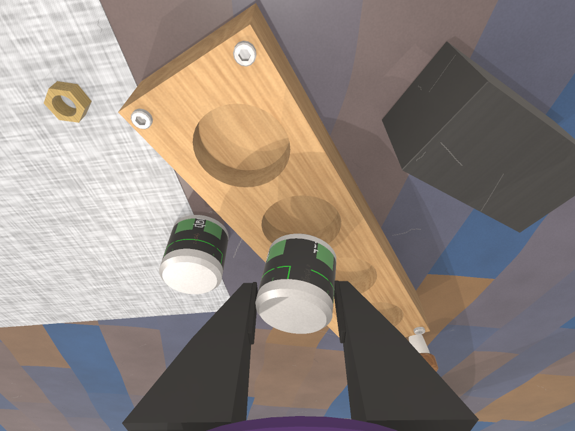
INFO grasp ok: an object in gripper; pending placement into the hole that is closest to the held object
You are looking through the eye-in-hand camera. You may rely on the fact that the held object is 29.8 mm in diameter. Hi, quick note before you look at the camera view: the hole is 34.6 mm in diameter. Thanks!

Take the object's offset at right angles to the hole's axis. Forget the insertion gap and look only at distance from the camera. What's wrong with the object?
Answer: Too far from the camera.
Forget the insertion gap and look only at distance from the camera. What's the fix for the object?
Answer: Move it toward the camera.
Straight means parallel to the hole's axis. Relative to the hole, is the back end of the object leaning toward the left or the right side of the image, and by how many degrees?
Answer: Toward the left side, 9 degrees
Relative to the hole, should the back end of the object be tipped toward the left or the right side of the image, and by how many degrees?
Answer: Toward the right side, 9 degrees
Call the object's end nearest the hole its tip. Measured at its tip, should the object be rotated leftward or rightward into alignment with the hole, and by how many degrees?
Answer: Leftward, 9°
